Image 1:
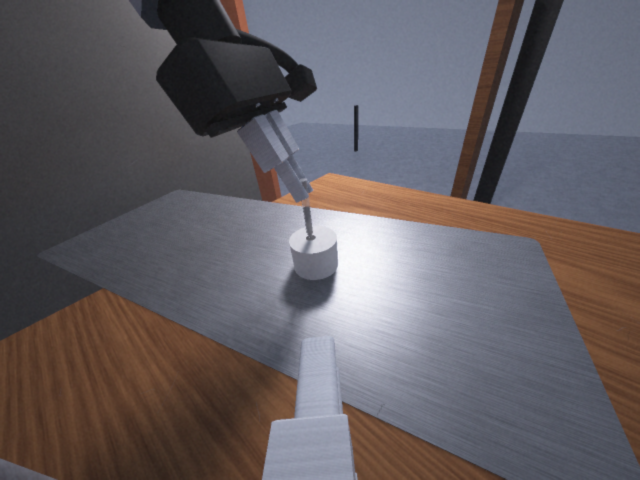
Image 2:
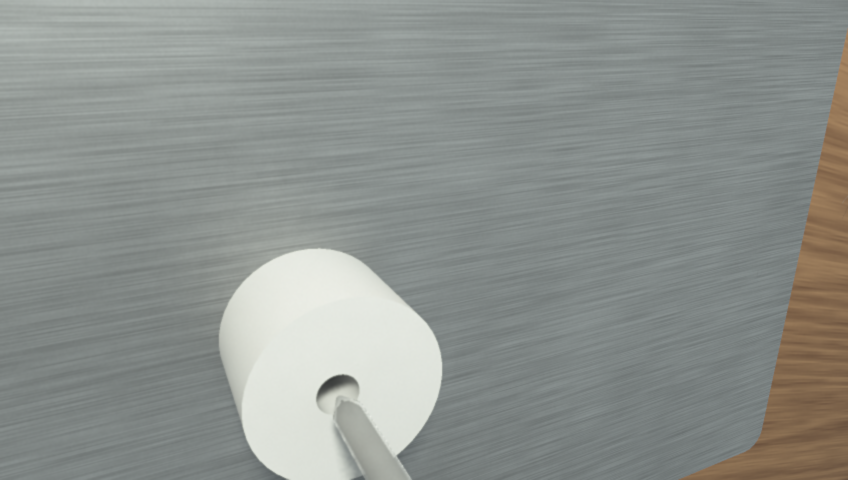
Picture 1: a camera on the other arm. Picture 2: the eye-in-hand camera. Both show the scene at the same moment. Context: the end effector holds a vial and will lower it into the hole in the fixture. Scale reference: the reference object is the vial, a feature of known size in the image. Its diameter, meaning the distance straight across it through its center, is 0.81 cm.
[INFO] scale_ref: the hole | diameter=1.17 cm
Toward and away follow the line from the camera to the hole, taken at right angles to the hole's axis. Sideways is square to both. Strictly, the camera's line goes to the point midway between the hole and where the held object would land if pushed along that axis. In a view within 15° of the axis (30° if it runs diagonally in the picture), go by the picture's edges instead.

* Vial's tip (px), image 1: (310, 238)
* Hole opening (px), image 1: (310, 237)
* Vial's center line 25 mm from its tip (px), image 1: (308, 219)
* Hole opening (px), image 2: (338, 394)
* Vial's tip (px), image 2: (339, 398)
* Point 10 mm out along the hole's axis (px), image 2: (350, 415)
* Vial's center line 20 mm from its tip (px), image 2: (366, 444)
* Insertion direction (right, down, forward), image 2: [-0.43, -0.30, 0.85]
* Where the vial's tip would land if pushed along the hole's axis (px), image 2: (339, 398)
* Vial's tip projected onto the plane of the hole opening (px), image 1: (310, 238)
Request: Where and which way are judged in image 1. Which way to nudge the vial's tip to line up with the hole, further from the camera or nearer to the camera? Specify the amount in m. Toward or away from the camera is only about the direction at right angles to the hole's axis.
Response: 0.001 m further
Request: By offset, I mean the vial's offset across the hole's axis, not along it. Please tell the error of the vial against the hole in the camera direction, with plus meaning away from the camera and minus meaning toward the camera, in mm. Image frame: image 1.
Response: -1 mm
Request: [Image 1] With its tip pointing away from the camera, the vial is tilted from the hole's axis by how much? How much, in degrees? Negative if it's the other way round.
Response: 0
